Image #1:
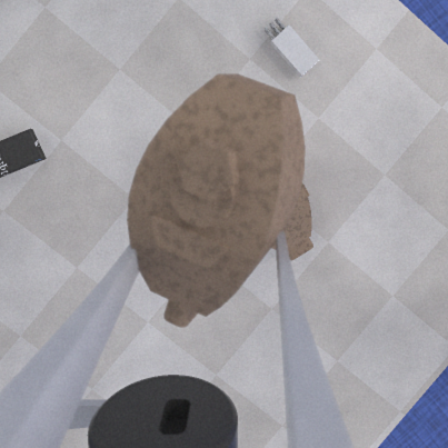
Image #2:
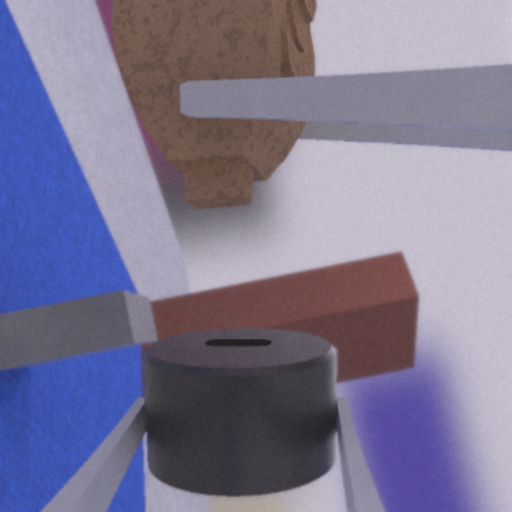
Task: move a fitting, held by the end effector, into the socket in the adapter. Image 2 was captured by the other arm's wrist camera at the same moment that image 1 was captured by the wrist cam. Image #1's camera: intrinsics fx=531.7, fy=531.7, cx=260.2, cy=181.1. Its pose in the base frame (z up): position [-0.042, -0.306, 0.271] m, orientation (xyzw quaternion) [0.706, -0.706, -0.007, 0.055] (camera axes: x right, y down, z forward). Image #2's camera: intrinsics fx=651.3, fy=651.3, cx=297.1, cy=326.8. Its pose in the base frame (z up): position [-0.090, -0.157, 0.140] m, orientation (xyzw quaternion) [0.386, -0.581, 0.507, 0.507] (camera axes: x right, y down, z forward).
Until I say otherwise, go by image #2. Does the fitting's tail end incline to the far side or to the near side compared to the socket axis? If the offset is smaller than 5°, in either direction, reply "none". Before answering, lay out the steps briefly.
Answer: If it were straight, the fitting would be seen about 90° from end-on
It's seen about 107° from end-on
Its tail end leans 107 - 90 = 17° to the far side, so its tip points to the near side
Answer: far side

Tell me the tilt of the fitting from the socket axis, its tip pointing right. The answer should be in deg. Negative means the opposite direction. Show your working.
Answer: Tip at (218,202)
30 mm back along its center line: (221,65)
If it were straight, that would be at (215,48)
The difference has a component of 5.5 px right
At about 4.91 px/mm, that's 5.5 / 4.91 = 1.1 mm
Its tail end leans asin(1.1 / 30) = 2° that way, so its tip points left
Answer: -2

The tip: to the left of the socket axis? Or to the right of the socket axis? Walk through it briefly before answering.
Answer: Tip at (218,202), socket at (238,342)
Gap along the axis ≈ 29.1 mm
Pushed straight in, it lands at (221,340)
Its miss has a component of 16.6 px left
Scale that way ≈ 4.71 px/mm
Offset = 16.6 / 4.71 = 3.5 mm
Answer: left

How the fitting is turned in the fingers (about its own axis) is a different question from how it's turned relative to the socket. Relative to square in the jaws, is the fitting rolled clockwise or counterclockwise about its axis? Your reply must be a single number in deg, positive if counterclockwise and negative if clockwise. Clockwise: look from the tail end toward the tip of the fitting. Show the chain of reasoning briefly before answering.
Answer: Across its tip, its midline runs from (189,205) to (248,200)
Square in the fingers, that would run from (187,202) to (250,202)
So it's rolled about 16° clockwise
Answer: -16

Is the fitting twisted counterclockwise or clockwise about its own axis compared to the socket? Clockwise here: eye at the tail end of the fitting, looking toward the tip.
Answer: clockwise

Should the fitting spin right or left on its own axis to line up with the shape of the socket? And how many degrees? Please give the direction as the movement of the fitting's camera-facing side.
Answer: 16° right

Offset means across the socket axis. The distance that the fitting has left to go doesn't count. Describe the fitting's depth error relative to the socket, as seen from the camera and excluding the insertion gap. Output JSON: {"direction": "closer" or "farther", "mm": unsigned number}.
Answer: {"direction": "farther", "mm": 2.6}

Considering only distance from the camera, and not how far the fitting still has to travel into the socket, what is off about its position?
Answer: It is too far from the camera
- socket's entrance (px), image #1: (175,415)
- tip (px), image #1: (182,313)
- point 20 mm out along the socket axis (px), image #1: (173,351)
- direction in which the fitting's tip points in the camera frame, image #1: [-0.32, 0.91, 0.26]
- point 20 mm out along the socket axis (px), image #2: (236,247)
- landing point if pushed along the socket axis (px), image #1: (185,406)

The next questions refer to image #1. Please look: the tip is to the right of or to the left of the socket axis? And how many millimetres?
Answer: 2.8 mm right

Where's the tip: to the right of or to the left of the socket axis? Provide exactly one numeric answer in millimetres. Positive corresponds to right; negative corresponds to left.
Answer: 2.8

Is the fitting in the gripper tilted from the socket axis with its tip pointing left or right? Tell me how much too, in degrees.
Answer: 17° left

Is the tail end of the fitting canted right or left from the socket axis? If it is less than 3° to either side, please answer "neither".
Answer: right
